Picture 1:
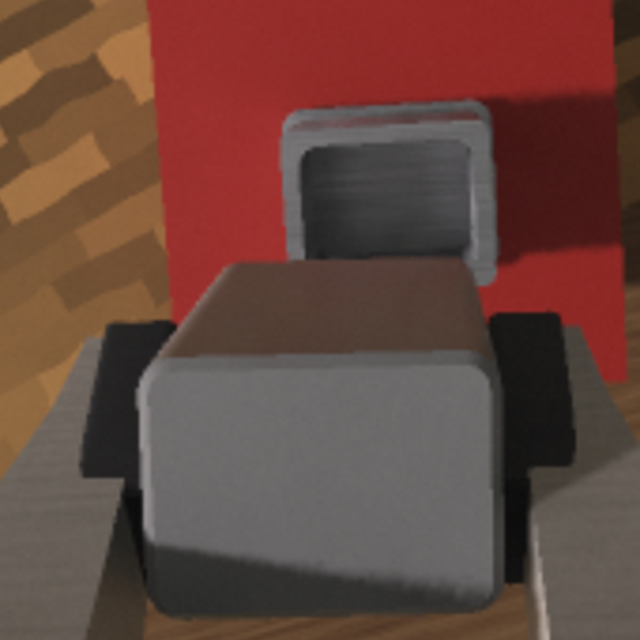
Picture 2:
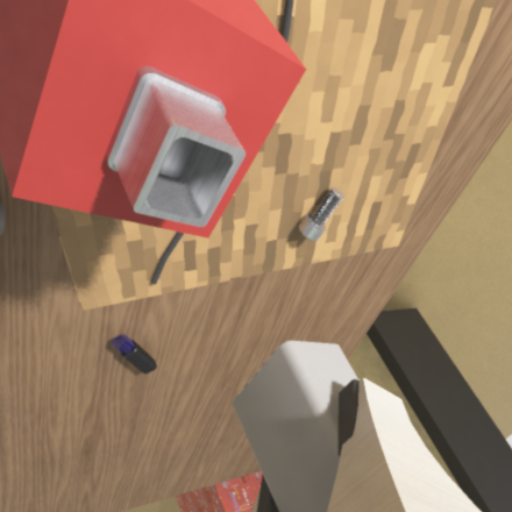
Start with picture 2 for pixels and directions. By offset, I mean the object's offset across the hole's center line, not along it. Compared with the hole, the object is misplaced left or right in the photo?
Left
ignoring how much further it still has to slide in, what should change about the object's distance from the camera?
make it farther
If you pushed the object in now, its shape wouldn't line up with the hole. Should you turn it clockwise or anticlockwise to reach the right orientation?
Turn it anticlockwise.
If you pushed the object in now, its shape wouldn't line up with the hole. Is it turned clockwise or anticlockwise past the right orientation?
It's turned clockwise past it.
